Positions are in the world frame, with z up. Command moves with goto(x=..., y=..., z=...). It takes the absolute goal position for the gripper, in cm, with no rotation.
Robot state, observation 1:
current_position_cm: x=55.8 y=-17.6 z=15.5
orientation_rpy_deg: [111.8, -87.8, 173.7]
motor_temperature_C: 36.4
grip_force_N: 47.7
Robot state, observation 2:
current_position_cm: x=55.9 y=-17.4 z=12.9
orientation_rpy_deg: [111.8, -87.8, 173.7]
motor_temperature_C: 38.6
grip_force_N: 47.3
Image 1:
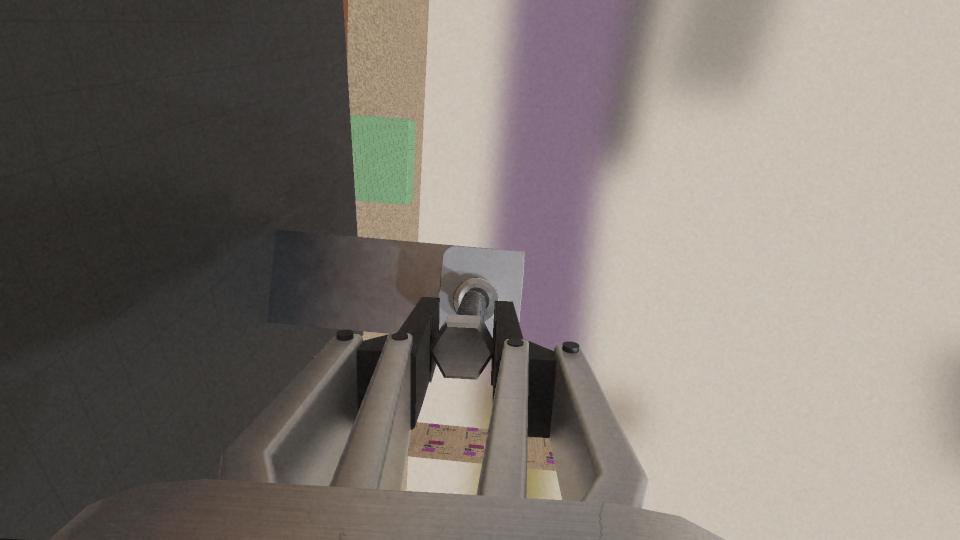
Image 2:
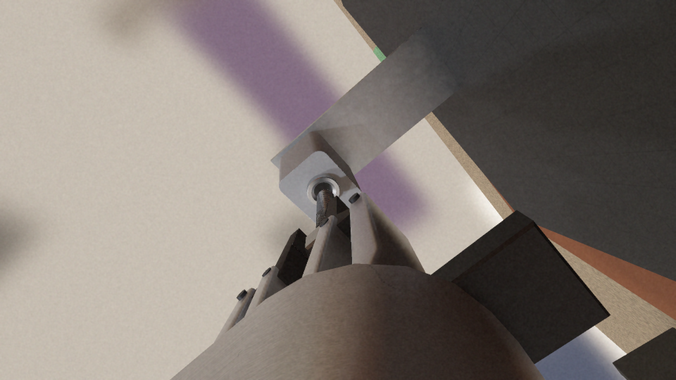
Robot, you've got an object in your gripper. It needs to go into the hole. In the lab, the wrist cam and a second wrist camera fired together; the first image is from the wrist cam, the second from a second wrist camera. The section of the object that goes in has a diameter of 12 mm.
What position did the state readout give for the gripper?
x=55.9 y=-17.4 z=12.9
